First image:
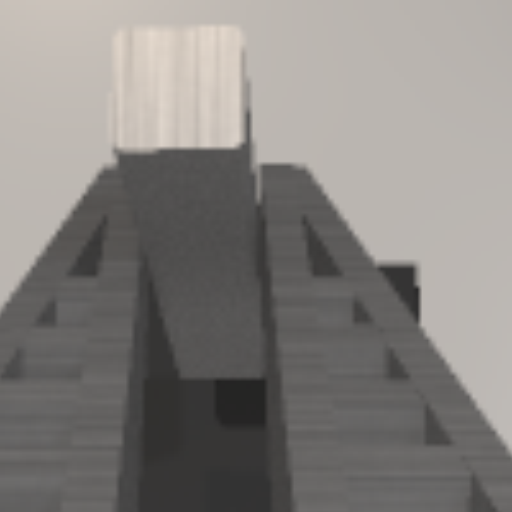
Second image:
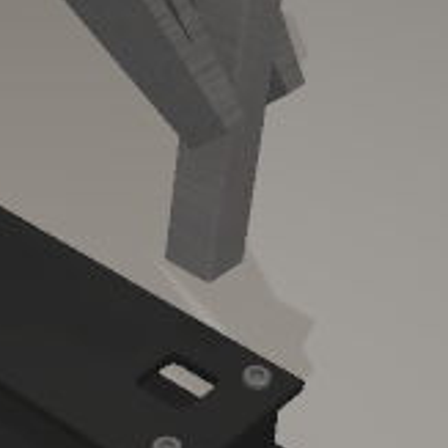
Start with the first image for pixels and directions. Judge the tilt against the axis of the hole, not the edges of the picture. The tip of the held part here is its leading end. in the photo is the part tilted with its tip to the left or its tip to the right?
right

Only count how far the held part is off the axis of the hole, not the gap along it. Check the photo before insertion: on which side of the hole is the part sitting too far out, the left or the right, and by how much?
The left, 4.5 mm
